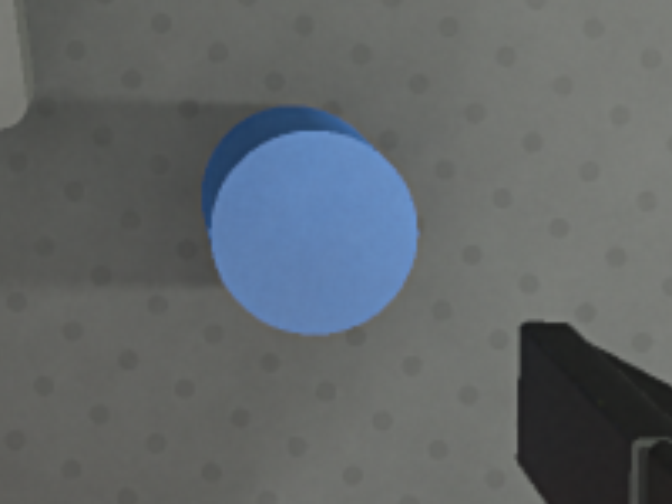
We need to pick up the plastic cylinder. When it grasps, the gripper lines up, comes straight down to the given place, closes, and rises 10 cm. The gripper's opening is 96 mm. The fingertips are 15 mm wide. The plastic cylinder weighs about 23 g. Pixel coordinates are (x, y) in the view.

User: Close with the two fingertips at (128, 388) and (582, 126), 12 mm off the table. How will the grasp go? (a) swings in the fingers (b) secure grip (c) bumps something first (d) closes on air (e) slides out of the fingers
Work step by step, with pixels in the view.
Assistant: Way in: clear.
The fingers overlap it by 14 mm from their tips.
Width at the pads: 33 mm
Once gripped, the pads press on it about 15° from head-on.
Weight: about 23 g
Center of mass: (302, 213), 12 mm horizontally from the middle of where it's gripped
The pads can hold that.
Answer: b
